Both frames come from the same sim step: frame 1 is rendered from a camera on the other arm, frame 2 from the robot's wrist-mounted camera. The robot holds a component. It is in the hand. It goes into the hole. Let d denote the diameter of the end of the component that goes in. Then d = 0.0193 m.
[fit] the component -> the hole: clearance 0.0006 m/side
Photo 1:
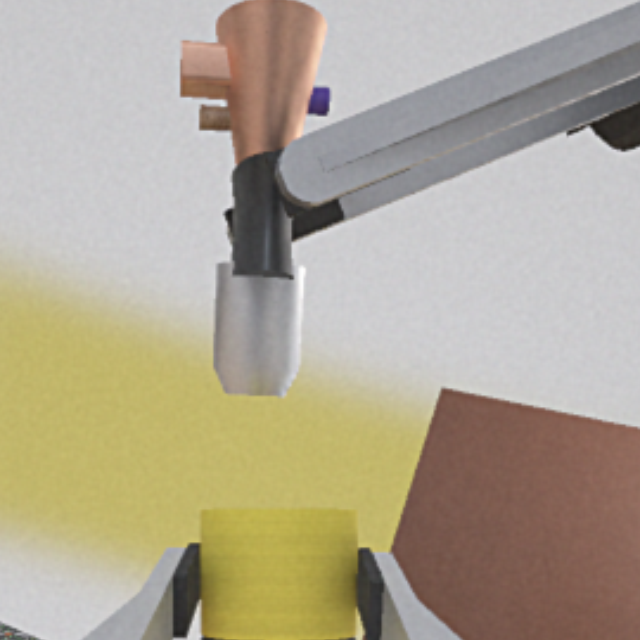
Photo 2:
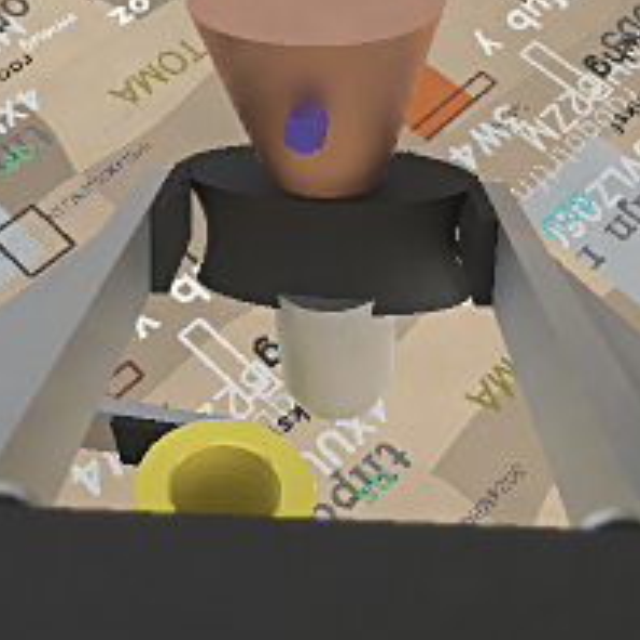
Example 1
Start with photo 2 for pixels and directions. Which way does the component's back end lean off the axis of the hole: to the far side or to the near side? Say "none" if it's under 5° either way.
none

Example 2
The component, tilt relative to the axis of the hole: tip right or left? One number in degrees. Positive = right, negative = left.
10

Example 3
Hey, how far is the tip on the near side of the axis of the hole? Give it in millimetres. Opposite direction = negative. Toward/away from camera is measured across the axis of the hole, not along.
-2

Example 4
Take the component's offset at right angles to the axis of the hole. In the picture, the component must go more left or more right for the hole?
More left

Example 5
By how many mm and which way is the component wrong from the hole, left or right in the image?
17 mm right
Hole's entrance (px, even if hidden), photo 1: (278, 510)
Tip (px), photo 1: (254, 395)
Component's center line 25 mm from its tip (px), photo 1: (259, 279)
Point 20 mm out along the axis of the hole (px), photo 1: (279, 413)
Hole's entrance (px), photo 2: (226, 486)
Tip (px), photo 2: (339, 391)
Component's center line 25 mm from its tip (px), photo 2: (332, 281)
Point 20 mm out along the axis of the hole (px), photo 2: (233, 412)
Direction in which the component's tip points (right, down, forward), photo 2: [0.05, 0.77, 0.64]
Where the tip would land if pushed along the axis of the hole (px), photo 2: (321, 490)
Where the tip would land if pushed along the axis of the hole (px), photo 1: (254, 512)
